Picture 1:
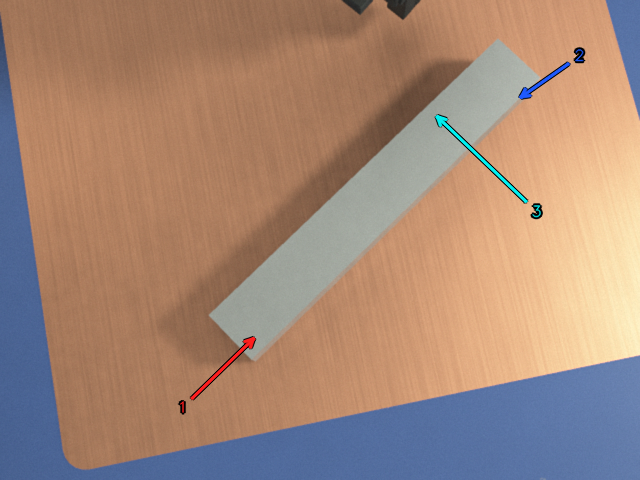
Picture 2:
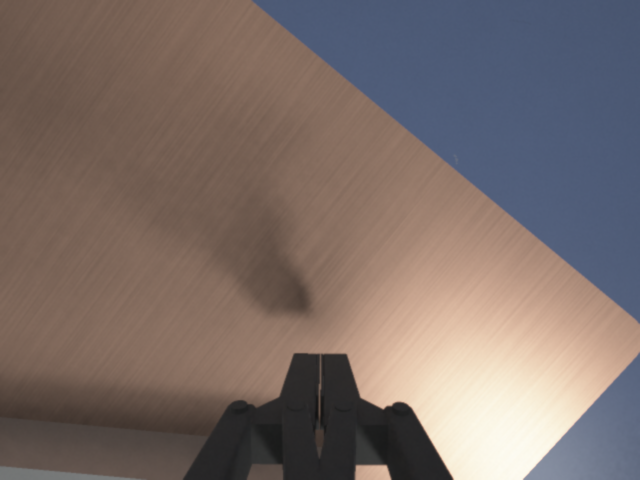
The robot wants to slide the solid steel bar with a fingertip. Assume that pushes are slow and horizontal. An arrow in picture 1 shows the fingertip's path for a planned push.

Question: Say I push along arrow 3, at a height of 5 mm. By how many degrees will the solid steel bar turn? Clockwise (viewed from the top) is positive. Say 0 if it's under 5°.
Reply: -16

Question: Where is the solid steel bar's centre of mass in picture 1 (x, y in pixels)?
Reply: (377, 199)
